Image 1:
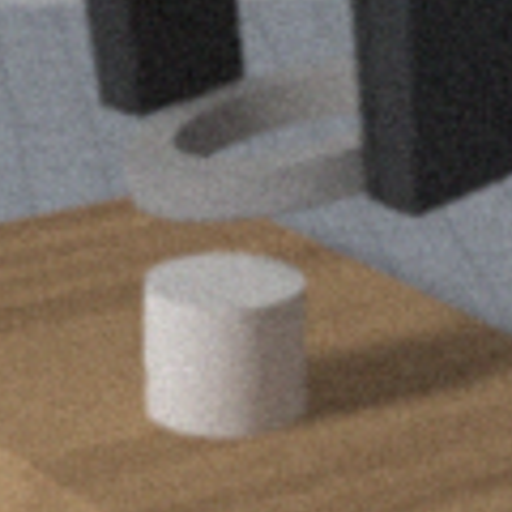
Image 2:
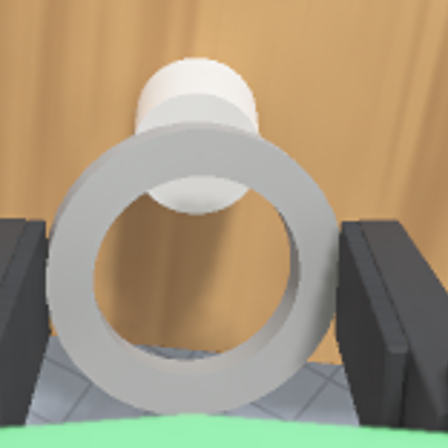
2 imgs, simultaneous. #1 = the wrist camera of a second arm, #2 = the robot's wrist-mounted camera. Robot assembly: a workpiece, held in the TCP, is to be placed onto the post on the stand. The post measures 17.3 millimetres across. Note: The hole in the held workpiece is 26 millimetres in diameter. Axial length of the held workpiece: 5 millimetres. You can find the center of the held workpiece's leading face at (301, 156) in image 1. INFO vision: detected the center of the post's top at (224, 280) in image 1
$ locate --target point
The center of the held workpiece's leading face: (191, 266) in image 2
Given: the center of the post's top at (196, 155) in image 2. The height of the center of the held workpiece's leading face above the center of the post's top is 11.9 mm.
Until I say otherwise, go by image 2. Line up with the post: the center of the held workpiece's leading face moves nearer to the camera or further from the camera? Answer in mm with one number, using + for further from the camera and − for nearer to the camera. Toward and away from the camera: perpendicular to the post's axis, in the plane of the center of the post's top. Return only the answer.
-10.5

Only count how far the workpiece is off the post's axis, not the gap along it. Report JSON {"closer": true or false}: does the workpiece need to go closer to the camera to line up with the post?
{"closer": true}

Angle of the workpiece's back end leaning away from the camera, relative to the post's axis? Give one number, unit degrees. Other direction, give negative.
-10

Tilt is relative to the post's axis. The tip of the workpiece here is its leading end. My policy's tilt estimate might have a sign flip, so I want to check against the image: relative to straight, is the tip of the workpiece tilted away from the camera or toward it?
The tip is tilted away from the camera.

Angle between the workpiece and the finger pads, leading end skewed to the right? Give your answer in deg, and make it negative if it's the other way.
-9
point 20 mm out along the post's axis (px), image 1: (222, 100)
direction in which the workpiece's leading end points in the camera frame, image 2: [-0.17, -0.32, 0.93]
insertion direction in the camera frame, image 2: [-0.01, -0.48, 0.88]
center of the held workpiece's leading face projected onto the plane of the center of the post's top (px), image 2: (192, 225)
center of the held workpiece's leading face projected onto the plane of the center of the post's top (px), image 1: (300, 260)
